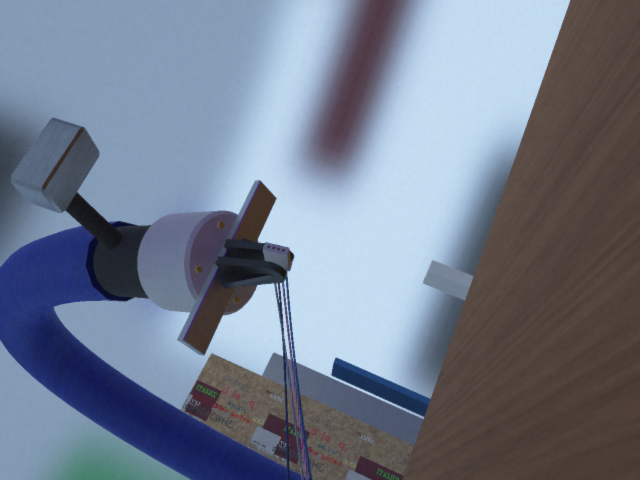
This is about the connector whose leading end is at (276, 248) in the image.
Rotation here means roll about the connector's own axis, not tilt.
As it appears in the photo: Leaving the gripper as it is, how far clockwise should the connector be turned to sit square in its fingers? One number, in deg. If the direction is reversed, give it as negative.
+4
